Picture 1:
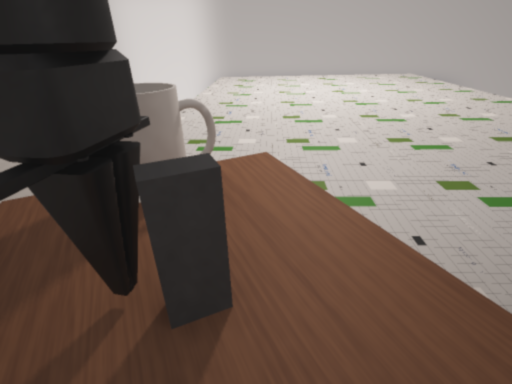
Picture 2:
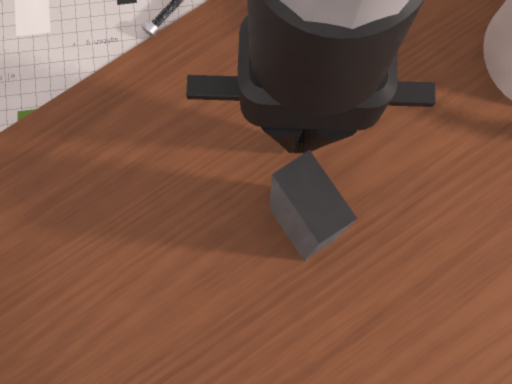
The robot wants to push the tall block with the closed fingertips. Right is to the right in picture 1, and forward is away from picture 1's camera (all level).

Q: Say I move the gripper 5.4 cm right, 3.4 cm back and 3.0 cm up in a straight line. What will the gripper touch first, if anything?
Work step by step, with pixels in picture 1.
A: Path of the gripper's tip: [126, 289] to [193, 296]
Height above the table: 0.9 cm to 3.9 cm
After 1.0 cm, a finger hits the tall block at [133, 165].
Answer: The tall block
